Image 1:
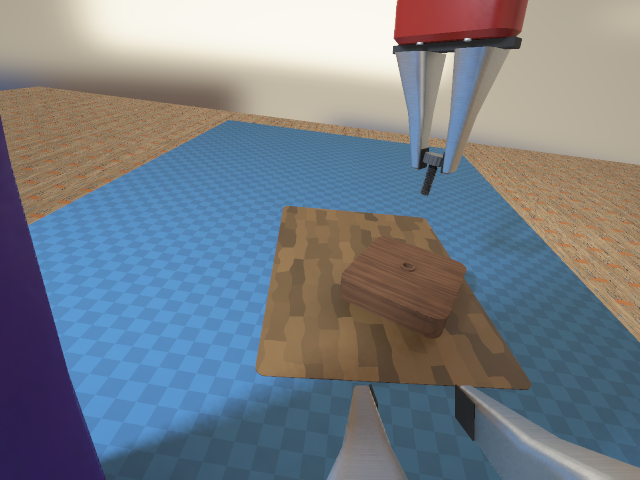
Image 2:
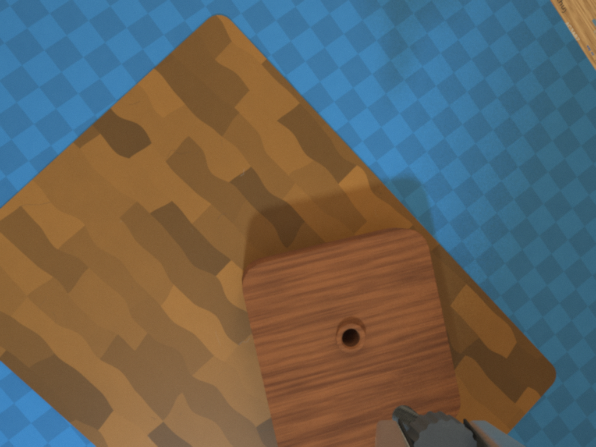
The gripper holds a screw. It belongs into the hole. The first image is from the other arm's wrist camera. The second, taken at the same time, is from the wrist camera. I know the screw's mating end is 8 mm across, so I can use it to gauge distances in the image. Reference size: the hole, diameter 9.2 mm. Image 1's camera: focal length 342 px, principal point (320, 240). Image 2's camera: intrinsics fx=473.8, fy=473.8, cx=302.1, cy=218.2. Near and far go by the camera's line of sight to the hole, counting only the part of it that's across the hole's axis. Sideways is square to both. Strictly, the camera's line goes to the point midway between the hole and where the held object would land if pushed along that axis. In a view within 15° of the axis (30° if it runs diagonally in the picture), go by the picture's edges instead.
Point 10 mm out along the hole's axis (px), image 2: (356, 343)
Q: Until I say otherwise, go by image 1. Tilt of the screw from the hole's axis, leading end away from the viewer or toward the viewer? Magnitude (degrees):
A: Toward, 6 degrees
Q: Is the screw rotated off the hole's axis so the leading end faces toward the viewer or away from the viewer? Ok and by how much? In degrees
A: Toward, 6 degrees
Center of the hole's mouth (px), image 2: (351, 338)
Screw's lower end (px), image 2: (402, 416)
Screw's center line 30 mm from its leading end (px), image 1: (435, 159)
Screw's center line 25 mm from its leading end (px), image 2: (432, 443)
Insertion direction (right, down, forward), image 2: [-0.14, -0.02, 0.99]
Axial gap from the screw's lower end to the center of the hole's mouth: 75 mm
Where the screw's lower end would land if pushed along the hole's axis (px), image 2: (350, 351)
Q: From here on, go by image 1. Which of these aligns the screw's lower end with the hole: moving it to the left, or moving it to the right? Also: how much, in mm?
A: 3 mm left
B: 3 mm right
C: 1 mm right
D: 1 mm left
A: B
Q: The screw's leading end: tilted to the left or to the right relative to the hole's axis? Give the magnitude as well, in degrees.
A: Left, 3 degrees
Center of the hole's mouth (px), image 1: (408, 265)
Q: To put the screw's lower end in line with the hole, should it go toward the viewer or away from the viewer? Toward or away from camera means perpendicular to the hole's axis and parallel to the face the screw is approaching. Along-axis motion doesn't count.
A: Away
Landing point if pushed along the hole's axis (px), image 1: (404, 267)
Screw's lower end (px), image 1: (424, 194)
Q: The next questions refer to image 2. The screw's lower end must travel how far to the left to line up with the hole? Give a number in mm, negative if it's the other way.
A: -1
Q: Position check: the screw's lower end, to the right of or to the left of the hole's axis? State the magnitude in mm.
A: Left, 1 mm
